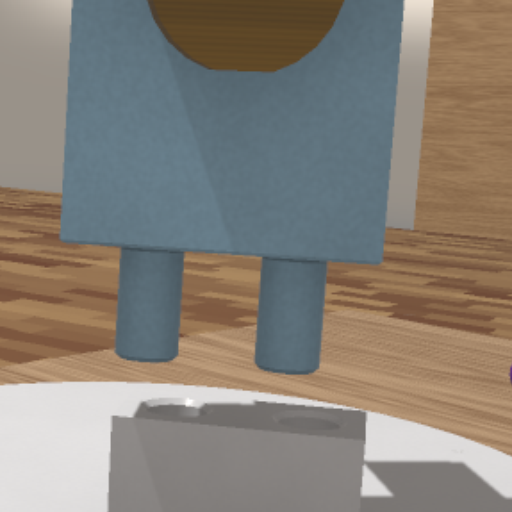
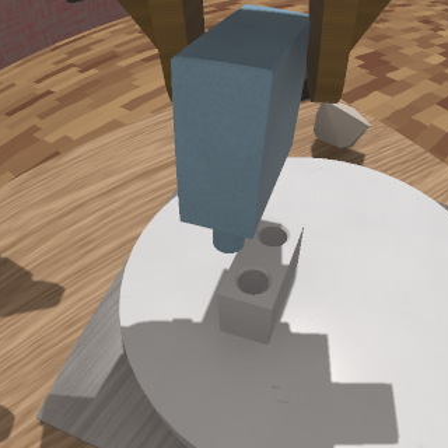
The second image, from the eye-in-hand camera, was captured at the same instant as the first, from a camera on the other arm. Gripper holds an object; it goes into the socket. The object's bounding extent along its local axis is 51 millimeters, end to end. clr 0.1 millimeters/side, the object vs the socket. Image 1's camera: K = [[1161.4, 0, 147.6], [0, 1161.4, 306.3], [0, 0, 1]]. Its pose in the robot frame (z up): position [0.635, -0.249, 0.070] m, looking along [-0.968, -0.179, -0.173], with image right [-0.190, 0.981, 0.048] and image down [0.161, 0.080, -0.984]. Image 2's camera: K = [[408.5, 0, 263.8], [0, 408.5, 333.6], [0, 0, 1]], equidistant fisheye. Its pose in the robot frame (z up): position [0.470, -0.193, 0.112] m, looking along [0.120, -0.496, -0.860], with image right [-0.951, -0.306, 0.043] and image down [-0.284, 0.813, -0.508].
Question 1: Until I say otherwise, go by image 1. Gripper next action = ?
Tilt the object's back end 3° closer to the camera, pivoting on its tip. Turn it 3° clockwise, as seen from its back end. Shift the object 3.8 mm right and 7.6 mm farther from the camera. Then slide it straight in.

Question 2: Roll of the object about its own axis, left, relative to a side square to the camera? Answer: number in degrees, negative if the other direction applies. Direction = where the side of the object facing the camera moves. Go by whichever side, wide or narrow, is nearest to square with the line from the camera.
+4

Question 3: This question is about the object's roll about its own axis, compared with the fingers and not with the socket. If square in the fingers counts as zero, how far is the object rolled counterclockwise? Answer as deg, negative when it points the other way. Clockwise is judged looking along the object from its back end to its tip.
-15
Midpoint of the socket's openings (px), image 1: (242, 413)
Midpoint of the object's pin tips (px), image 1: (215, 363)
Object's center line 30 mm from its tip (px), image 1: (232, 115)
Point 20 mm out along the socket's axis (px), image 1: (252, 260)
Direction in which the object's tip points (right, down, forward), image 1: [-0.06, 0.99, 0.12]
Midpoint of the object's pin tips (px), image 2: (239, 220)
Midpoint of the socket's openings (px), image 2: (263, 256)
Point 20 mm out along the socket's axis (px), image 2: (267, 198)
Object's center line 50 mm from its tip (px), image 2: (255, 32)
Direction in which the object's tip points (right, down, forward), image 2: [-0.10, 0.49, 0.87]
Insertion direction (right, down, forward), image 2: [-0.04, 0.51, 0.86]
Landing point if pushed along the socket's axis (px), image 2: (239, 241)
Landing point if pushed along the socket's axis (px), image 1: (211, 427)
